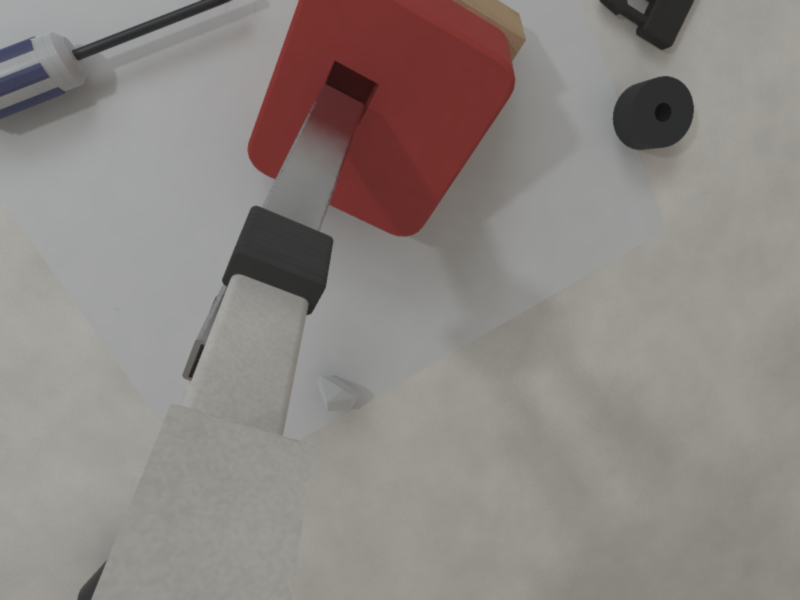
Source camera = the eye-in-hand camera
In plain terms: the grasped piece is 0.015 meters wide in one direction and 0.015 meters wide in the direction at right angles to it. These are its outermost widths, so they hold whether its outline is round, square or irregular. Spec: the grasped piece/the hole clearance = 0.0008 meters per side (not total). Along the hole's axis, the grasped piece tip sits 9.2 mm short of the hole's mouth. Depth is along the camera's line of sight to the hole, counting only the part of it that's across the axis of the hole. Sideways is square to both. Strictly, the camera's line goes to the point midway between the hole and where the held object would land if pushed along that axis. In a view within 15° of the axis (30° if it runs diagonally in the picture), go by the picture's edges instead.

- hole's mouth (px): [347, 93]

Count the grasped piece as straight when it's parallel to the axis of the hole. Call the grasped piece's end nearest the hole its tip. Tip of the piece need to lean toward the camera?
No

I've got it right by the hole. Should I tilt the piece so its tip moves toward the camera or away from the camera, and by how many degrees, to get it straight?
Tip away from the camera, 4°

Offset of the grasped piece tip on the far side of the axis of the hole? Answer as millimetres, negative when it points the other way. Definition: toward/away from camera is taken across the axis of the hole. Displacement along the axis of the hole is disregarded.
3.7

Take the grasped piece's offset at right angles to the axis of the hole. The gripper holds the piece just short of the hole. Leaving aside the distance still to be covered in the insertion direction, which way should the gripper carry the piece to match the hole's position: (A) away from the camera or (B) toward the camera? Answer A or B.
B

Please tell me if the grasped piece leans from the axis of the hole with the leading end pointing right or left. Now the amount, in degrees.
0 deg
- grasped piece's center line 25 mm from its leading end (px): [319, 151]
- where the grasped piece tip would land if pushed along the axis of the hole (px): [340, 101]
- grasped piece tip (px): [335, 112]
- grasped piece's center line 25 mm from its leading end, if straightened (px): [321, 146]
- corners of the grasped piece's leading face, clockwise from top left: [323, 82], [365, 104], [347, 140], [307, 120]
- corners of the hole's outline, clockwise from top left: [334, 60], [379, 84], [359, 125], [316, 103]
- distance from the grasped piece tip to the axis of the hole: 3.8 mm
